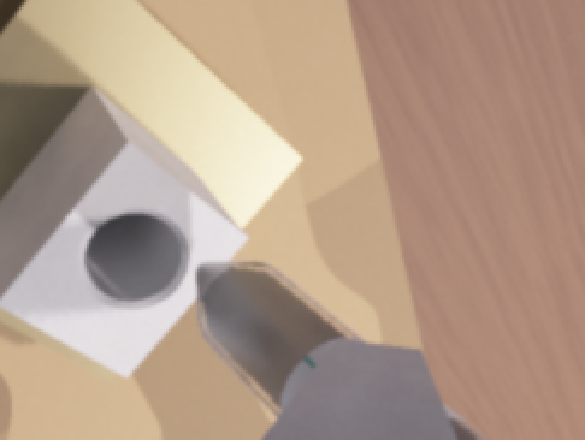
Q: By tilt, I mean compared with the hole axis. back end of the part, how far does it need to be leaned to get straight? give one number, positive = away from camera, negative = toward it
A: -4°
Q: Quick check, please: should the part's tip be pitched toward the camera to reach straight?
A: No
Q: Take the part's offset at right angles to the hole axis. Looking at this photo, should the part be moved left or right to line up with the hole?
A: It should be moved left.
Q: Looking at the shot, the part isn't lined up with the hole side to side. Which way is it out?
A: Right
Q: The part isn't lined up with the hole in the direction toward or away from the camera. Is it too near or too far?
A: Too far
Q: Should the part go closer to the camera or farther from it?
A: Closer
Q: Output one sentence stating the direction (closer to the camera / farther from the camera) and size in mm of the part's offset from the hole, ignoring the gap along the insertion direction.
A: The part is 9.3 mm farther from the camera.
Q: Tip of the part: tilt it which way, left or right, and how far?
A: 9° to the right
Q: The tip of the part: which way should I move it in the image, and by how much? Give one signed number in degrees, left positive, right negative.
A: -9°
